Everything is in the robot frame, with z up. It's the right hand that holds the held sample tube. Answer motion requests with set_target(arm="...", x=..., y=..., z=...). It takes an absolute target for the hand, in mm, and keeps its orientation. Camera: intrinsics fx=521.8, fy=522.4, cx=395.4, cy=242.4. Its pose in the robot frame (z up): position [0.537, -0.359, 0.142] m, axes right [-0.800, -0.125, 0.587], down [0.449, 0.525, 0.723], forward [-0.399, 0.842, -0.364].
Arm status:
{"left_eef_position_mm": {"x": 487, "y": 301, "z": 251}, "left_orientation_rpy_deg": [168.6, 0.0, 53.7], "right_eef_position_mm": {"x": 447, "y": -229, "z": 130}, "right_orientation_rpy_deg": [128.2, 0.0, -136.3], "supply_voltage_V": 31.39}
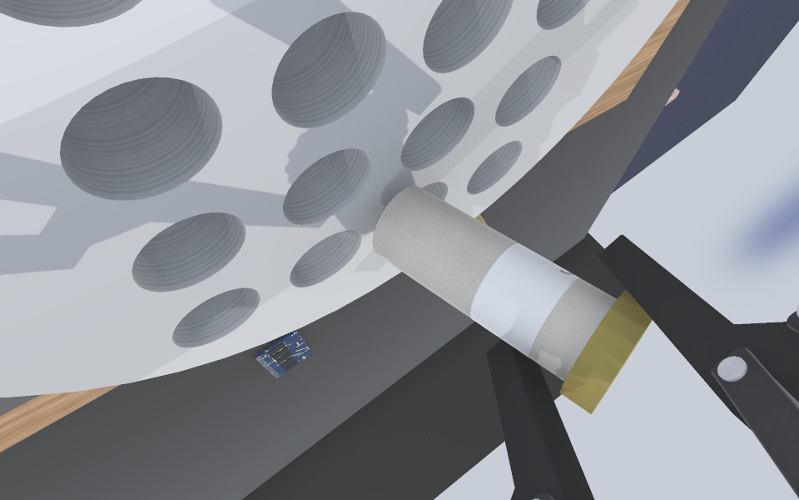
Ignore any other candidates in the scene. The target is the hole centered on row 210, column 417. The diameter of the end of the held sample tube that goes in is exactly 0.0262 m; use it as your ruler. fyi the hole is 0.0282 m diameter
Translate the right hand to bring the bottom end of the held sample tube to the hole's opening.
set_target(arm="right", x=432, y=-217, z=124)
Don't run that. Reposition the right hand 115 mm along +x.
set_target(arm="right", x=562, y=-229, z=130)
